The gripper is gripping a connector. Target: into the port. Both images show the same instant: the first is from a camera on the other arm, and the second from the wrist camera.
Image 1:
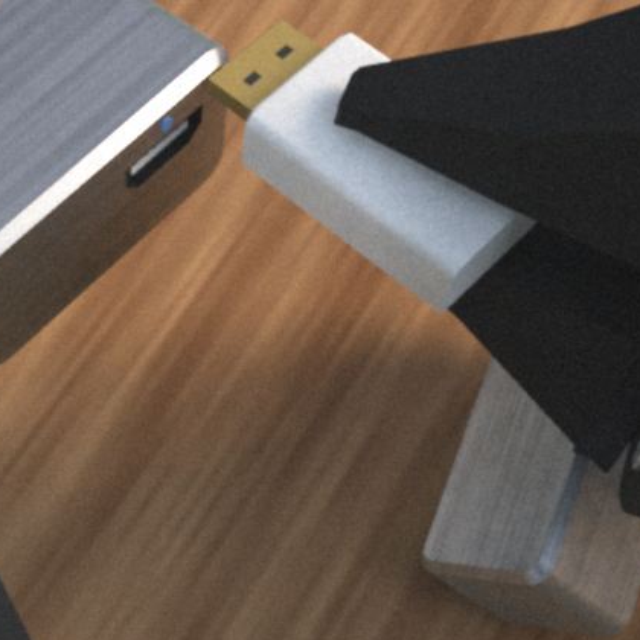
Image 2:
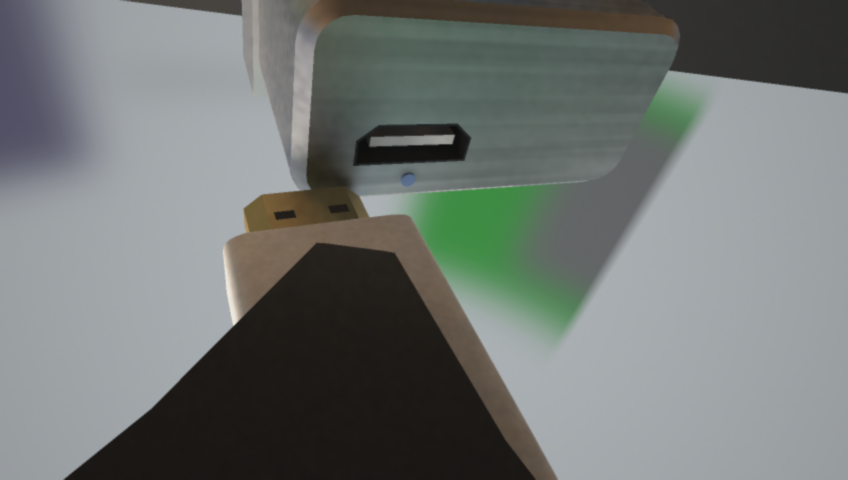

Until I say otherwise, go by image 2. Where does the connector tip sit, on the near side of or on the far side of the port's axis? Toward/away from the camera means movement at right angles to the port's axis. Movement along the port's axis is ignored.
far side
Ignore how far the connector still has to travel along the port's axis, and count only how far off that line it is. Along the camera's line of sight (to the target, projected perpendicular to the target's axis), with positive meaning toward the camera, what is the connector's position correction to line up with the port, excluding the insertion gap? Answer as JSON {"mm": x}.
{"mm": 0.7}
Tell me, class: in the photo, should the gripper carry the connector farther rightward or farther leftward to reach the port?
It should carry it farther rightward.
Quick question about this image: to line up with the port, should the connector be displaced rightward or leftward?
It should be displaced rightward.
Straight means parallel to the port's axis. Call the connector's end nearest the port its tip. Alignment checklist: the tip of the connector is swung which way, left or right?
left
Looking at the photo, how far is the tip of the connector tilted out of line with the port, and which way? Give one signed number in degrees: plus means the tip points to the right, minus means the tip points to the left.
-2°
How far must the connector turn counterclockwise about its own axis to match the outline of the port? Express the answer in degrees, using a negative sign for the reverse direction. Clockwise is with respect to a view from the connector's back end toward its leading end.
-1
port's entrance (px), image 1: (164, 150)
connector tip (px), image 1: (242, 59)
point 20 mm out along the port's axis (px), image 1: (279, 231)
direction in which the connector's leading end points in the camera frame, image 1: [-0.70, -0.64, 0.33]
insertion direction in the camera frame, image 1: [-0.72, -0.60, 0.33]
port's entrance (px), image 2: (415, 144)
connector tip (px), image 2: (303, 203)
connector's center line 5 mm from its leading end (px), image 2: (313, 230)
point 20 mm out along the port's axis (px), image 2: (480, 258)
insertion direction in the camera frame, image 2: [-0.34, -0.69, 0.64]
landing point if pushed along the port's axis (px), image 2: (301, 196)
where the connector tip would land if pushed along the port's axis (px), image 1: (234, 54)
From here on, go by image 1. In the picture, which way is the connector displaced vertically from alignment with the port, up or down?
Up
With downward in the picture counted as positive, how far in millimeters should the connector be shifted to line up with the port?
+15.3 mm
